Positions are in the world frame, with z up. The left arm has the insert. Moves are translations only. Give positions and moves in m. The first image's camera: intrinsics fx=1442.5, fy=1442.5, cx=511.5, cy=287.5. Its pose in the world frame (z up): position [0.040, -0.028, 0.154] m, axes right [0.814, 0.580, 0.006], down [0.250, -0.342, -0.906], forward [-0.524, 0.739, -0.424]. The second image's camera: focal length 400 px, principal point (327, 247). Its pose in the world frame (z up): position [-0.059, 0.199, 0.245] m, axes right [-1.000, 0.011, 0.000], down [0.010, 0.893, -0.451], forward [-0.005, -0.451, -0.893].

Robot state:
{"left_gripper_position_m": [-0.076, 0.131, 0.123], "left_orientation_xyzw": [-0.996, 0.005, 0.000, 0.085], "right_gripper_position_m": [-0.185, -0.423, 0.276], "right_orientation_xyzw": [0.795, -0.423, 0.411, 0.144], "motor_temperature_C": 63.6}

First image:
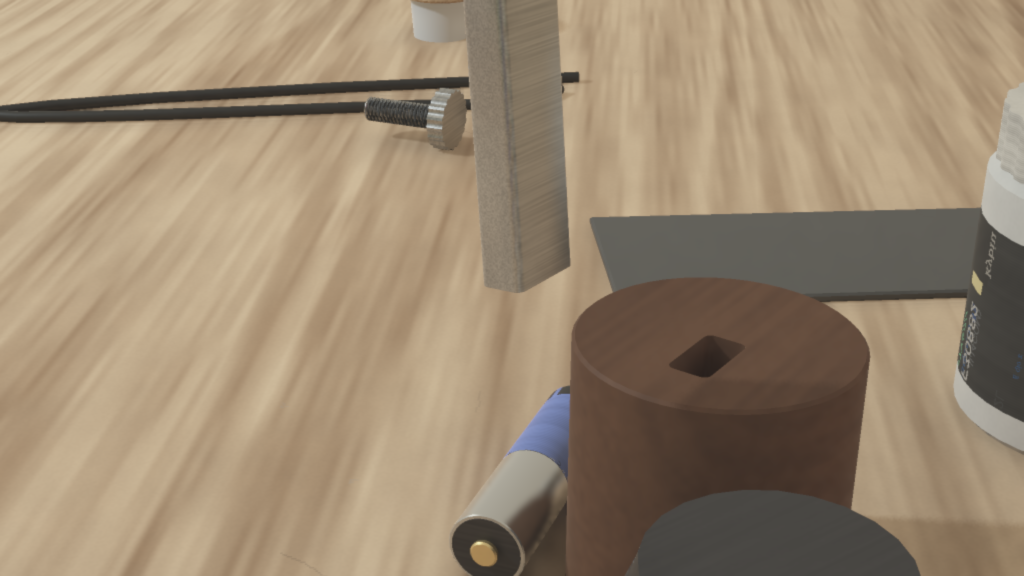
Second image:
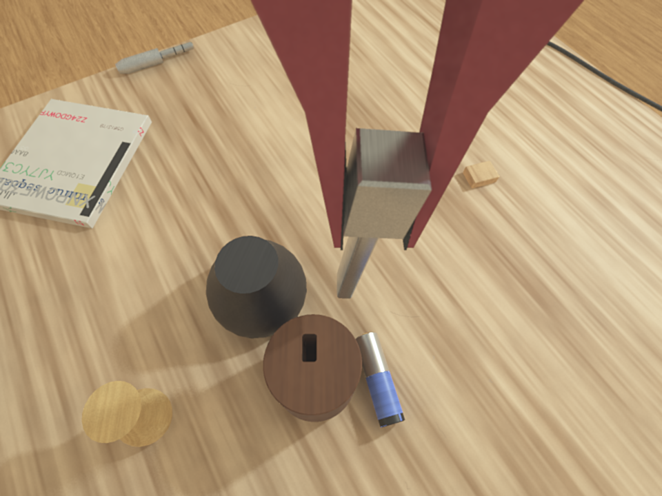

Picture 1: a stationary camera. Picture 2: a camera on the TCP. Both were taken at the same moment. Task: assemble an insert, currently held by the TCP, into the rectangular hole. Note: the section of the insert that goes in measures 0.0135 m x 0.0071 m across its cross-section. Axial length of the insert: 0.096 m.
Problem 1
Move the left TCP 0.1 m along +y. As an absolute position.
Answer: [-0.076, 0.231, 0.123]
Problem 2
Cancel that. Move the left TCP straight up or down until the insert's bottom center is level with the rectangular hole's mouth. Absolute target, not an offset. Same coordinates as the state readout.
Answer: [-0.076, 0.131, 0.104]
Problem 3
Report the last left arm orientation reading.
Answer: [-0.996, 0.005, 0.000, 0.085]
